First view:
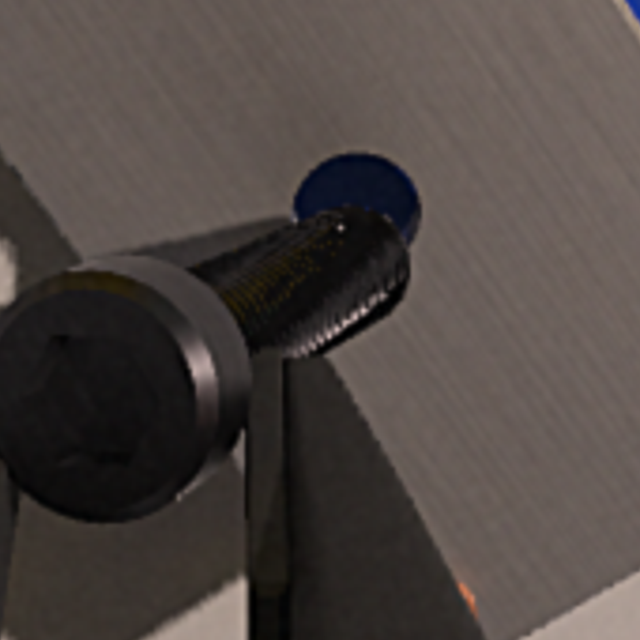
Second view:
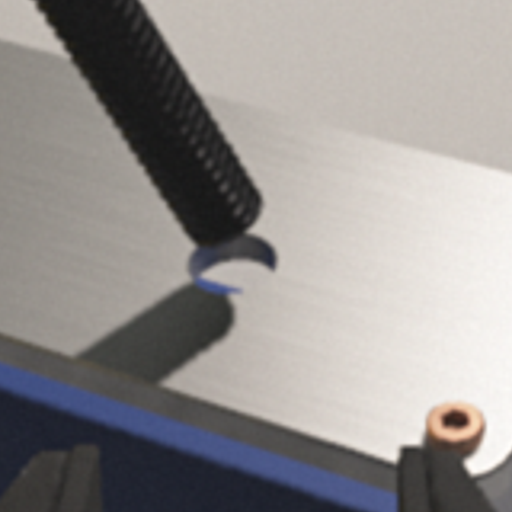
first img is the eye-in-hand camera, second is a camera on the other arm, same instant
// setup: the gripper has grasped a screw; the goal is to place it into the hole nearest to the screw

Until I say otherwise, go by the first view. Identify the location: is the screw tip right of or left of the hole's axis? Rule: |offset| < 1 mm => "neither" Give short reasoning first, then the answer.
Tip at (353,264), hole at (356,213)
Gap along the axis ≈ 6.3 mm
Pushed straight in, it lands at (349,228)
Its miss has a component of 8.5 px left
Scale that way ≈ 15.25 px/mm
Offset = 8.5 / 15.25 = 0.6 mm
So: neither
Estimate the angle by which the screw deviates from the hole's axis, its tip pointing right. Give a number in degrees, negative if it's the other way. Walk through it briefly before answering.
Tip at (353,264)
30 mm back along its center line: (208,339)
If it were straight, that would be at (374,473)
The difference has a component of 150.5 px left
At about 18.56 px/mm, that's 150.5 / 18.56 = 8.1 mm
Its tail end leans asin(8.1 / 30) = 16° that way, so its tip points right
So: 16
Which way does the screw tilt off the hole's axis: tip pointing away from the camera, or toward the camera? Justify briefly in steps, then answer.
Tip at (353,264)
30 mm back along its center line: (208,339)
If it were straight, that would be at (374,473)
The difference has a component of 132.8 px toward the camera
At about 16.86 px/mm, that's 132.8 / 16.86 = 7.9 mm
Its tail end leans asin(7.9 / 30) = 15° that way, so its tip points away from the camera
So: Away
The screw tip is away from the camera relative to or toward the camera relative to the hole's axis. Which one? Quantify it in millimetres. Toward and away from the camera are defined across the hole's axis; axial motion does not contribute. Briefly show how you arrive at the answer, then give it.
The first view: tip at (353,264), hole at (356,213)
The second view: tip at (227,220), hole at (232,262)
Let g be the gap along the axis, d the offset away from the first view's camera, and s the offset to the right in the first view
s ≈ -0.6 mm
In the first view it looks 3.2 mm out along the axis: 0.36 g + 0.93 d = 3.2
In the second view it looks 3.9 mm out along the axis: 0.74 g - 0.59 d + 0.32 s = 3.9
Solving: g = 6.3 mm, d = 1.0 mm
So: Away, 1.0 mm
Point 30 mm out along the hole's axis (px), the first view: (377,405)
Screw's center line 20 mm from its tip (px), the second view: (118,50)
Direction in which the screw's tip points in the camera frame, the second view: [0.43, 0.66, 0.62]
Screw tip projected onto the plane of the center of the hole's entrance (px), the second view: (233,270)
